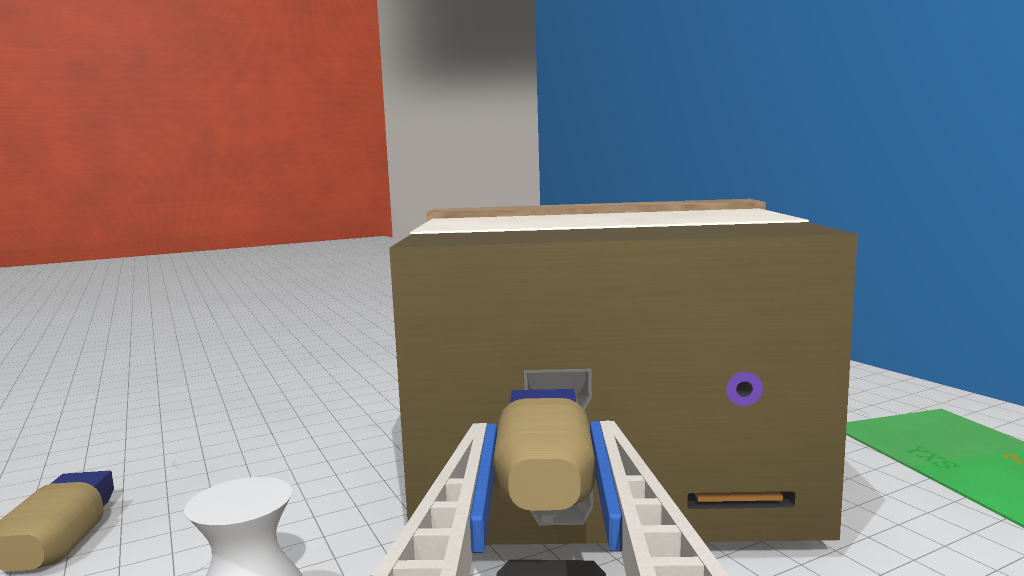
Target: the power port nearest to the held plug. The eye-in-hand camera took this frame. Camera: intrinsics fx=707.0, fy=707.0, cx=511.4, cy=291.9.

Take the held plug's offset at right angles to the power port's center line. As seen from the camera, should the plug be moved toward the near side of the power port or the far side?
near

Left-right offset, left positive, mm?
4.0 mm

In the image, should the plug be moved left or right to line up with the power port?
Right
